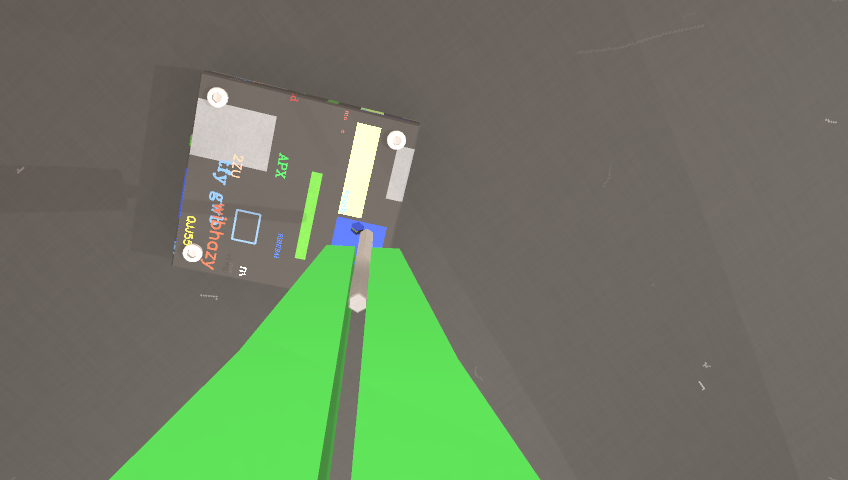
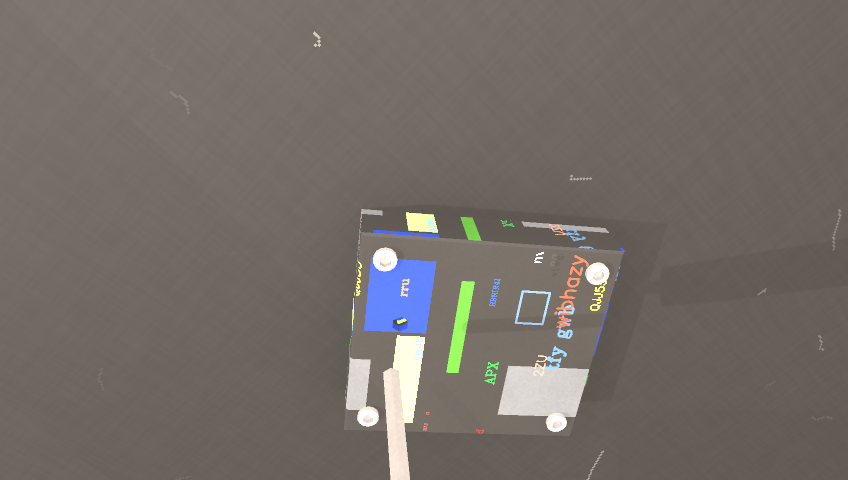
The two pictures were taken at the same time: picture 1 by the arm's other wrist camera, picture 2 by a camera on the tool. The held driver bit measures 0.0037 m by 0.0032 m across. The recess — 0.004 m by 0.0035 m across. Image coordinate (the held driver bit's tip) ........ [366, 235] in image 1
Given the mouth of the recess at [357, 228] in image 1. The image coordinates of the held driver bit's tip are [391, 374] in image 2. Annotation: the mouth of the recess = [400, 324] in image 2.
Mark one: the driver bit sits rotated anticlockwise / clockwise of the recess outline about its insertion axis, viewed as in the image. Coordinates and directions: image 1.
anticlockwise

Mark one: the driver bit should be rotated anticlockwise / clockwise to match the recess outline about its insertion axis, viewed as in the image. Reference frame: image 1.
clockwise

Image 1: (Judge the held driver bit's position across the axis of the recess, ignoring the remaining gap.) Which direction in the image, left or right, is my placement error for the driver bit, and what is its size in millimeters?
Right, 2.9 mm

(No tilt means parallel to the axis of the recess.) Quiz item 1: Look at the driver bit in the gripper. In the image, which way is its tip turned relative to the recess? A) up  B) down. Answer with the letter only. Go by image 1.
B

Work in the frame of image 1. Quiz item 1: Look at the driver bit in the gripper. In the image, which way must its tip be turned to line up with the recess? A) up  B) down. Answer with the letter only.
A

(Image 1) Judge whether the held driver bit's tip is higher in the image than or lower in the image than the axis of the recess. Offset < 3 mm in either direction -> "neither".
neither

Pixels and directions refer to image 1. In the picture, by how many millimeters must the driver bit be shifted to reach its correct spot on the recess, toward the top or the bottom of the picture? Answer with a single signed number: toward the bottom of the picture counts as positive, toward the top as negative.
+1.8 mm
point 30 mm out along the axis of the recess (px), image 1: [353, 259]
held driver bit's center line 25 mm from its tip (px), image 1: [363, 260]
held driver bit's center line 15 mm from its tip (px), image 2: [395, 428]
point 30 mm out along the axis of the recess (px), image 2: [409, 416]
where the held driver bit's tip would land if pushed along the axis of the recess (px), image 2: [388, 332]
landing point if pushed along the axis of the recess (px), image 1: [367, 222]
